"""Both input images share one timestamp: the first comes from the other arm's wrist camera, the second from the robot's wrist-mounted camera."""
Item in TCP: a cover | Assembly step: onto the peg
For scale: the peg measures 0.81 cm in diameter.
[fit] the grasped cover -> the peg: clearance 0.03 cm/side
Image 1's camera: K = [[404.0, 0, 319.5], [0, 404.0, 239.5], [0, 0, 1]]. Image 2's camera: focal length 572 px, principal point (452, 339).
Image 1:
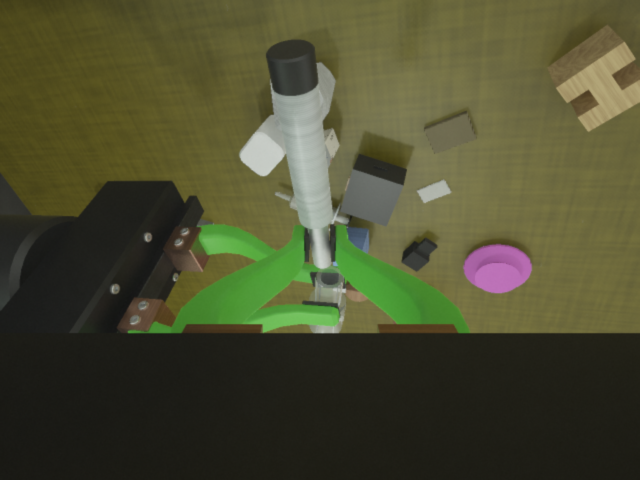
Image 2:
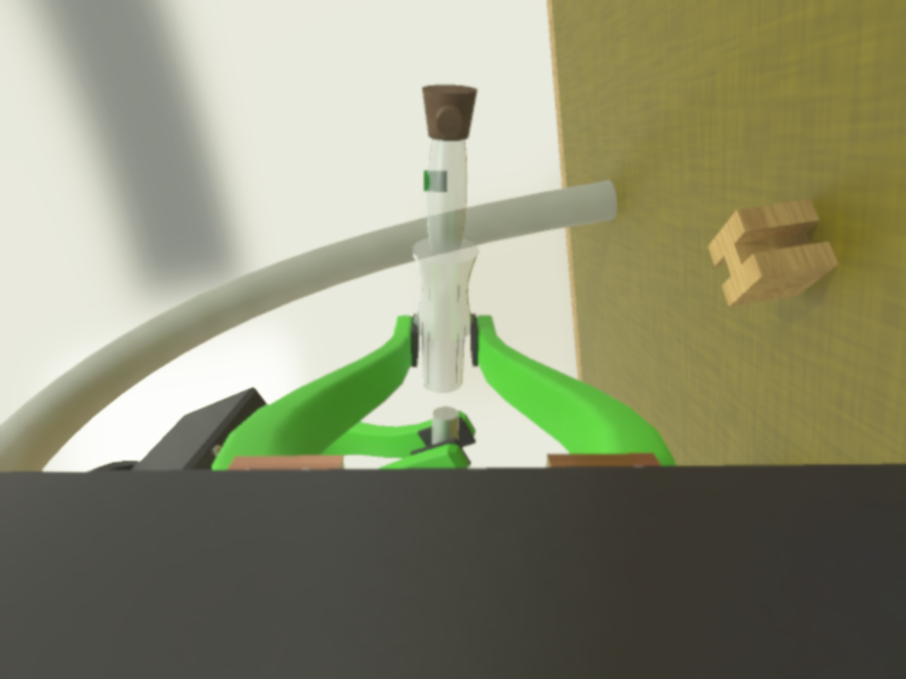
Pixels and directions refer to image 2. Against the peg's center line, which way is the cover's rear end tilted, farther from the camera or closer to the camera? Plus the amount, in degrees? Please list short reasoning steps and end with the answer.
If it were straight, the cover would be seen about 62° from end-on
It's seen about 53° from end-on
Its rear end leans 62 - 53 = 9° closer to the camera, so its leading end points farther from the camera
So: 9° closer
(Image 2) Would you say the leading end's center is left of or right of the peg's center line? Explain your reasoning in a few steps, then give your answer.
Leading end at (442, 381), peg at (445, 412)
Gap along the axis ≈ 9.8 mm
Pushed straight on, it lands at (442, 409)
Its miss has a component of 3.3 px left
Scale that way ≈ 3.21 px/mm
Offset = 3.3 / 3.21 = 1.0 mm
So: Left
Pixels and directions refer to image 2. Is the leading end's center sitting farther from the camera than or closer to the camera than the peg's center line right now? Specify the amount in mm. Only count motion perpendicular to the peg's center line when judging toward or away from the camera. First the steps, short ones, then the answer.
Image 2: leading end at (442, 381), peg at (445, 412)
Image 1: leading end at (329, 276), peg at (322, 261)
Let g be the gap along the axis, d the offset away from image 2's camera, and s the offset to the right in image 2
s ≈ -1.0 mm
In image 2 it looks 9.6 mm out along the axis: 0.85 g + 0.52 d = 9.6
In image 1 it looks 1.9 mm across the axis (right is positive): 0.95 d + 0.3 s = 1.9
Solving: g = 9.9 mm, d = 2.3 mm
So: 2.3 mm farther
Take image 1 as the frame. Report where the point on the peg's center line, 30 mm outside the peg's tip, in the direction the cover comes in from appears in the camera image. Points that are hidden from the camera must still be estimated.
(328, 299)
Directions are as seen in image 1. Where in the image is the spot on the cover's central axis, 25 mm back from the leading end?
(327, 305)
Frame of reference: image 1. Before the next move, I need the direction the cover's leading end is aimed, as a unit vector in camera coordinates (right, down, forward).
[0.03, -0.63, -0.78]
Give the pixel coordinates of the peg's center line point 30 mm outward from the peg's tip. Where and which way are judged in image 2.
(445, 323)
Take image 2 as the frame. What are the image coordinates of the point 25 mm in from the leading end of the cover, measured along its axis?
(444, 310)
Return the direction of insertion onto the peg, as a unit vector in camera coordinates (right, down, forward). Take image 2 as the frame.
[-0.01, 0.91, 0.41]
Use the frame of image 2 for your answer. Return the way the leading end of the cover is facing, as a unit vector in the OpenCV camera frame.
[-0.03, 0.84, 0.53]
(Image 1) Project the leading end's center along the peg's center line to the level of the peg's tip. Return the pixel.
(327, 263)
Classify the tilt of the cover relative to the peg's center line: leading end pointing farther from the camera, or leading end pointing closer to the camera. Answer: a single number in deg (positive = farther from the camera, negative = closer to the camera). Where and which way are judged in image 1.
-3
